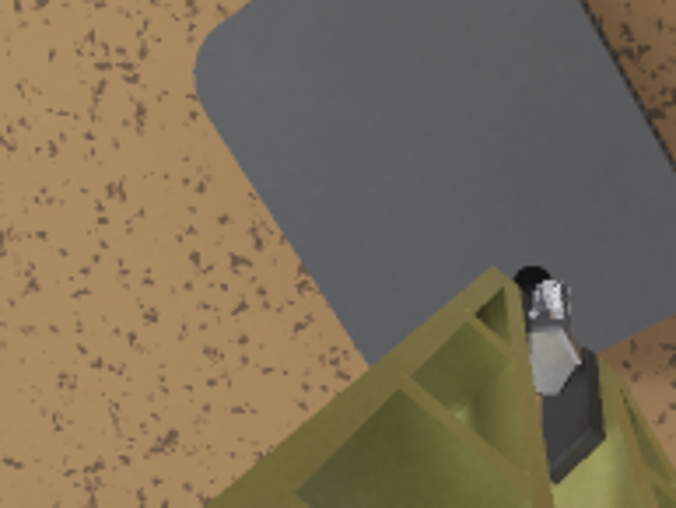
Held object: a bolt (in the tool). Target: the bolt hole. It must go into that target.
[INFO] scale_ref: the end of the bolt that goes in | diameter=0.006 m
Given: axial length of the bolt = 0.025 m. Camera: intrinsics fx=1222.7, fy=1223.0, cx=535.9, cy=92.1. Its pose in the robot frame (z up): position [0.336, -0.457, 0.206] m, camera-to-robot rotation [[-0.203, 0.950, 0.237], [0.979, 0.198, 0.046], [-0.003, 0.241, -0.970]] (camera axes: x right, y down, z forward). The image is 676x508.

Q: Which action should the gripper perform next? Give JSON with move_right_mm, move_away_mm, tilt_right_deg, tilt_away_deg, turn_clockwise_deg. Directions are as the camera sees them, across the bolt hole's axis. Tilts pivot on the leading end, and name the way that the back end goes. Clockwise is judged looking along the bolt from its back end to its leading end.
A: {"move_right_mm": -3.1, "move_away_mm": 4.1, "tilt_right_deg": 4, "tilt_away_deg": 4, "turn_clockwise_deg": 0}
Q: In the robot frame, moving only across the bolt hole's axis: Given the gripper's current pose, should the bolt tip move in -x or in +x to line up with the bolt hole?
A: +x
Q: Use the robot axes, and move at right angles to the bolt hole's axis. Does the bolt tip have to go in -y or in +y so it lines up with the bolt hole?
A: -y
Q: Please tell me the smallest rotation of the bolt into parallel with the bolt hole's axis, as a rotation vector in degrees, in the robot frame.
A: [-5, 3, 0]
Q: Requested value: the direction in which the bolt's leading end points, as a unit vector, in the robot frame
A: [0.05, 0.09, -0.99]
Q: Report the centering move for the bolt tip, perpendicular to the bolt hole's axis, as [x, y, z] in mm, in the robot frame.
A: [4.6, -2.2, 0.0]
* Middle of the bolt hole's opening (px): [532, 284]
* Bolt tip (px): [552, 298]
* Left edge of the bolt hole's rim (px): [512, 284]
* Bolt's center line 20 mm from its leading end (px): [542, 348]
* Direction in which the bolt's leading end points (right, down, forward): [0.08, -0.17, 0.98]
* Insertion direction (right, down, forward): [0.00, -0.24, 0.97]
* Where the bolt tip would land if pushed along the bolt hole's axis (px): [551, 260]
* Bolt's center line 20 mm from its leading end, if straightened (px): [554, 358]
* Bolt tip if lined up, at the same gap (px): [532, 323]
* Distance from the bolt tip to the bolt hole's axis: 5.1 mm
